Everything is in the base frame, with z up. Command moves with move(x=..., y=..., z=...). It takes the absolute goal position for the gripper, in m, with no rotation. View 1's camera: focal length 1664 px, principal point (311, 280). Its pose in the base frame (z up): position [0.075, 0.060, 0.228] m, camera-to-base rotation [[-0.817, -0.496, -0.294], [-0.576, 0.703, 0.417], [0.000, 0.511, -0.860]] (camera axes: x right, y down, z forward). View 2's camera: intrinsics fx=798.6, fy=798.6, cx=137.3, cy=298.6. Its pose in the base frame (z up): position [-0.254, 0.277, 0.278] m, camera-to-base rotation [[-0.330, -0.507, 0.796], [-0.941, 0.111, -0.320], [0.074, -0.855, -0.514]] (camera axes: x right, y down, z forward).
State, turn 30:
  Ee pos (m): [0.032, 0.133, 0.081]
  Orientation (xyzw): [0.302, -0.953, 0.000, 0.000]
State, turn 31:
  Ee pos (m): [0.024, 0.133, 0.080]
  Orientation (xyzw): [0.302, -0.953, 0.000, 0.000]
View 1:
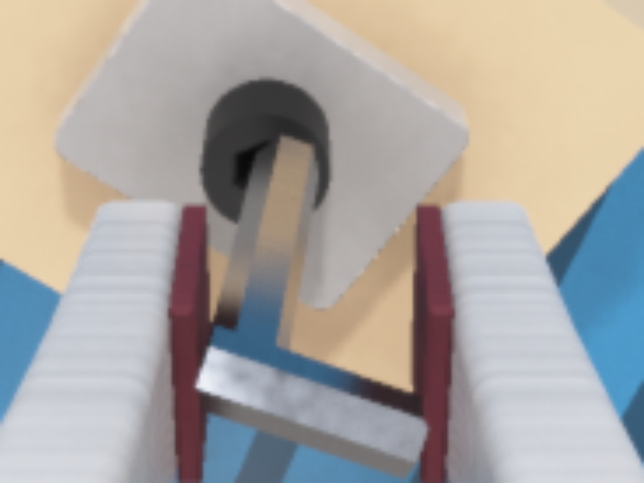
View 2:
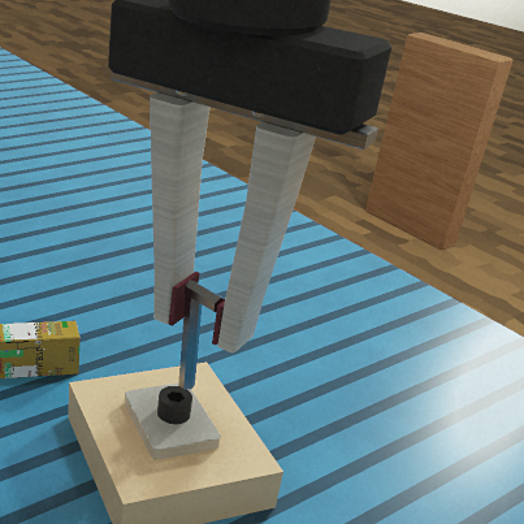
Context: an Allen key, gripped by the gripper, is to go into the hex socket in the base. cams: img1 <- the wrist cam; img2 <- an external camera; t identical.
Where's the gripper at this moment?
[0.024, 0.133, 0.080]
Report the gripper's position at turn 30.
[0.032, 0.133, 0.081]
